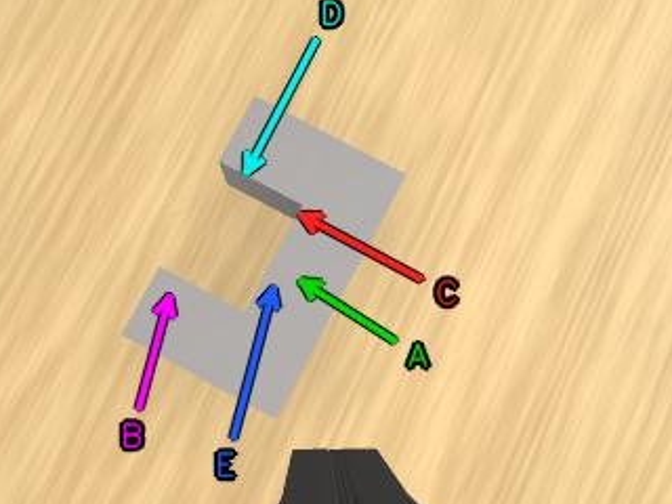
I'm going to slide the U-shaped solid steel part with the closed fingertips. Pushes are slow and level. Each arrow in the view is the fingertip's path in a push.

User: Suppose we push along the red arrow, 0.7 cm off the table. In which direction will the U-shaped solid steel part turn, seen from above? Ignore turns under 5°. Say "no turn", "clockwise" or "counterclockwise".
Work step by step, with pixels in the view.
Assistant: The push goes from (420, 279) to (302, 215).
In the view, it goes mostly left.
The center of mass is at (276, 265).
The push's line passes above the center of mass.
Pushing left, above the center of mass, turns it counterclockwise.
Answer: counterclockwise
